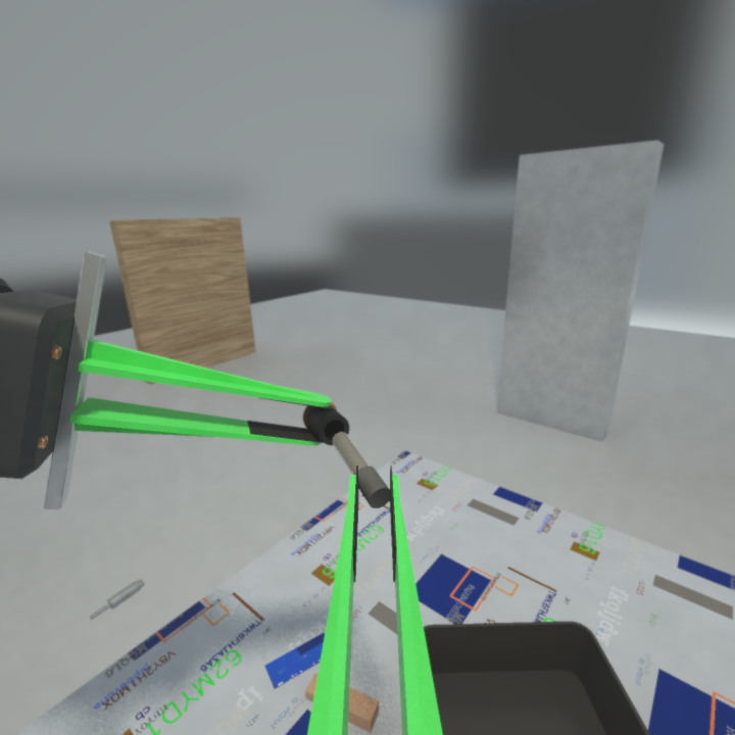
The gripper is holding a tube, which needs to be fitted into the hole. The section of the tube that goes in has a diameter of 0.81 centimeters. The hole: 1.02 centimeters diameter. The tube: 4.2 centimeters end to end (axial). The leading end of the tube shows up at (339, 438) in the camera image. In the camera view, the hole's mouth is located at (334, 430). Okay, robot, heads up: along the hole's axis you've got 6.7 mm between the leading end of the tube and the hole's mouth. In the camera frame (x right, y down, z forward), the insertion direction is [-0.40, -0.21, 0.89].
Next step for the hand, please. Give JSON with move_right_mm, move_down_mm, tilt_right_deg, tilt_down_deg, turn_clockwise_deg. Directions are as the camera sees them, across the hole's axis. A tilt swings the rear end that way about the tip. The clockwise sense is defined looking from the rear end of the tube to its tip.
{"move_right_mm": -0.1, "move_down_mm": -1.8, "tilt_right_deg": -2, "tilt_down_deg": -13, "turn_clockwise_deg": 0}
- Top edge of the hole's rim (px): (334, 420)
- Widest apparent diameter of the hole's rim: 22 px
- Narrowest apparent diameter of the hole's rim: 19 px
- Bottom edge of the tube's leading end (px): (339, 445)
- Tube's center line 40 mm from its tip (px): (378, 495)
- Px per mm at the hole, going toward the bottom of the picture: 2.0
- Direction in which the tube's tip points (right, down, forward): [-0.41, -0.41, 0.81]
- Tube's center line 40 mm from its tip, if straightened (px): (377, 476)
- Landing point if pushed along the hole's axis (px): (334, 433)
